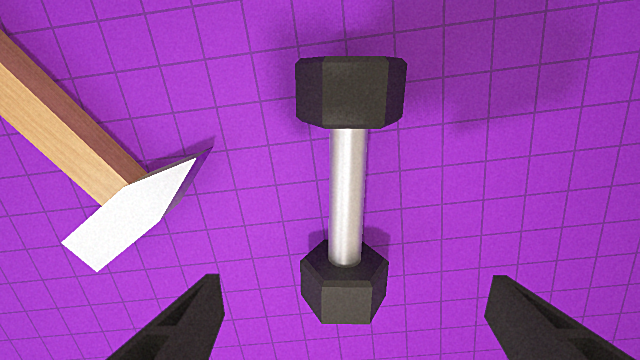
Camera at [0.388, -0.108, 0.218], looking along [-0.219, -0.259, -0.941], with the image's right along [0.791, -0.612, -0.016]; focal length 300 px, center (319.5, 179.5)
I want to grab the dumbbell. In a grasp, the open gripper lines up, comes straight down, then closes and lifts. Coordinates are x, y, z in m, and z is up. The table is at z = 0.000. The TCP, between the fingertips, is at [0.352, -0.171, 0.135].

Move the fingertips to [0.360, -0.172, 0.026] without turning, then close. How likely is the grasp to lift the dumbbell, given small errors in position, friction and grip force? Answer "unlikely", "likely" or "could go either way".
could go either way

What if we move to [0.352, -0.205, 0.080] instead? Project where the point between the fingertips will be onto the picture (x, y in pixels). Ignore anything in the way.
[380, 264]

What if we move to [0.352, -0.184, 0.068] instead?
[356, 226]

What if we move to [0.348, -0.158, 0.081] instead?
[322, 206]

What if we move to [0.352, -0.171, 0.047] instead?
[341, 195]

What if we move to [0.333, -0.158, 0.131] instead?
[285, 289]

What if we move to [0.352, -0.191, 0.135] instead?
[385, 330]

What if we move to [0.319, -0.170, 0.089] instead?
[291, 261]
